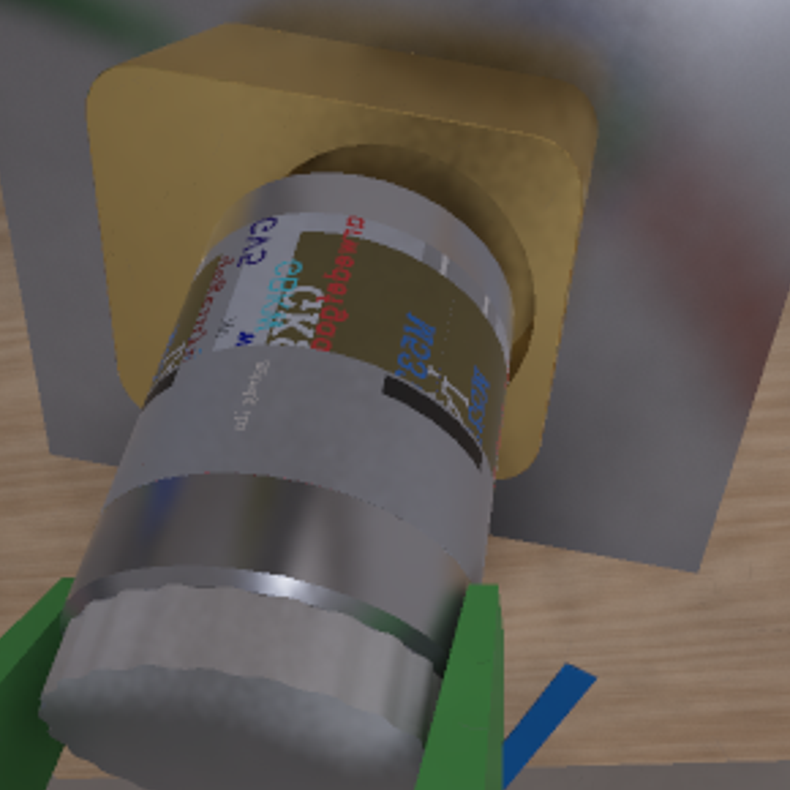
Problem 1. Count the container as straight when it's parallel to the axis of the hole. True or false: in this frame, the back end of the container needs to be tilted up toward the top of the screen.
True
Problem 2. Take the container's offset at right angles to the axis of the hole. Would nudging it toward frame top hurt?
Yes
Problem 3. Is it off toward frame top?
Yes
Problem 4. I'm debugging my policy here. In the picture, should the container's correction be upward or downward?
Downward
